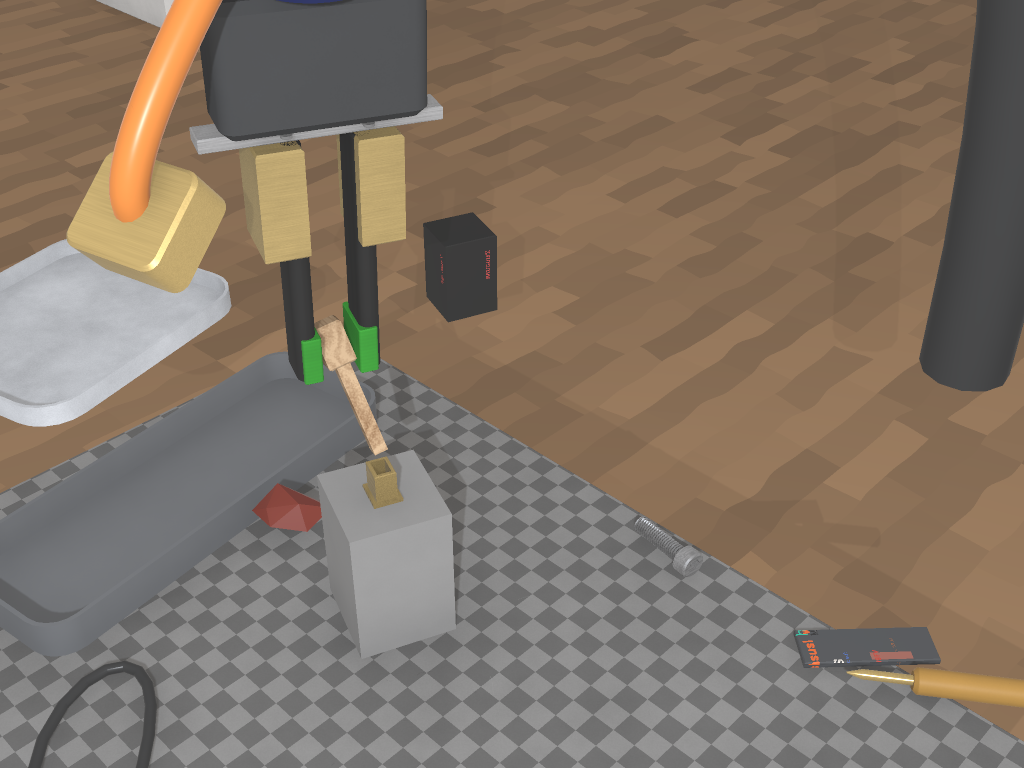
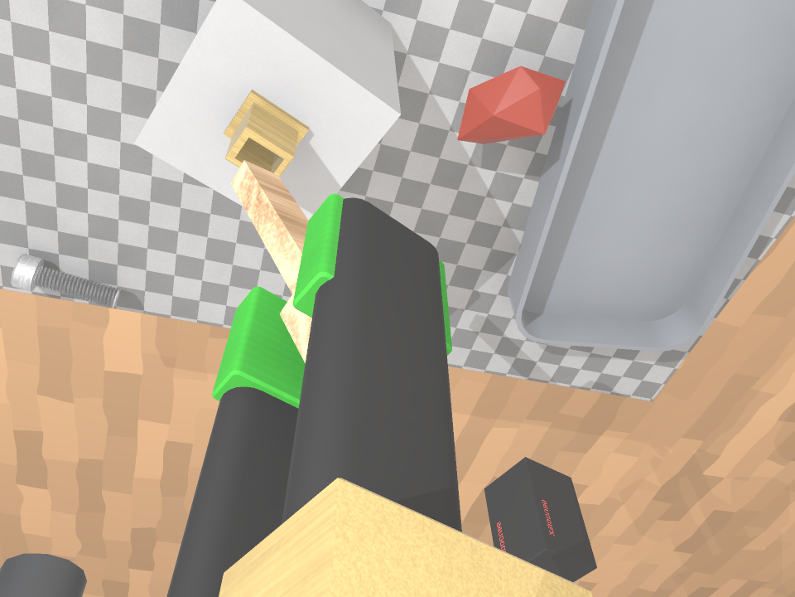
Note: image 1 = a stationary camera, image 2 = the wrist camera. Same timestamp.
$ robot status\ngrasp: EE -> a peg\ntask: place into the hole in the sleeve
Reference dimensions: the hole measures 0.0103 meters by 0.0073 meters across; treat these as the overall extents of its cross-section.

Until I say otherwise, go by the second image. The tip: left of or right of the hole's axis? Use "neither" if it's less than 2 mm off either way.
neither

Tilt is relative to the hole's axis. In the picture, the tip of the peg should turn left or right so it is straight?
right

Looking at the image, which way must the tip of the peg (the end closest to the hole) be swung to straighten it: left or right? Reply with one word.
right

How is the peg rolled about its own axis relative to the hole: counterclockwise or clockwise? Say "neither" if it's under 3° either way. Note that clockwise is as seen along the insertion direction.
neither

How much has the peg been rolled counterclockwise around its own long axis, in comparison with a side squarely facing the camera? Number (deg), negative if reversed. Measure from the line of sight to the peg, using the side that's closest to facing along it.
32

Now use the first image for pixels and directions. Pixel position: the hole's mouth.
(380, 466)

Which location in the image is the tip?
(379, 449)

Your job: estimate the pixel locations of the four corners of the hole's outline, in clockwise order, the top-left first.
(370, 462), (384, 458), (391, 471), (377, 474)

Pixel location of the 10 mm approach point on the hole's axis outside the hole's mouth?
(379, 450)

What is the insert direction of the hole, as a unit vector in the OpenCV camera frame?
[0.00, 0.82, 0.58]

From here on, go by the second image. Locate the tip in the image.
(254, 179)

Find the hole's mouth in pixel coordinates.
(259, 158)

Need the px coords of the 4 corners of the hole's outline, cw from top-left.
(249, 137), (284, 159), (269, 179), (234, 158)

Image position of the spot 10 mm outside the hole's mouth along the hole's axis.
(254, 178)

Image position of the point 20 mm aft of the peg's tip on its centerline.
(280, 221)

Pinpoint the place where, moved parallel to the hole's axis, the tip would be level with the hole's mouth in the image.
(259, 158)

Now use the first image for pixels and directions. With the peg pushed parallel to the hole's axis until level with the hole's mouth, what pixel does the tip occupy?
(380, 466)

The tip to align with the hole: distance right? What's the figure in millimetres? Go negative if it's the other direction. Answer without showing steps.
0
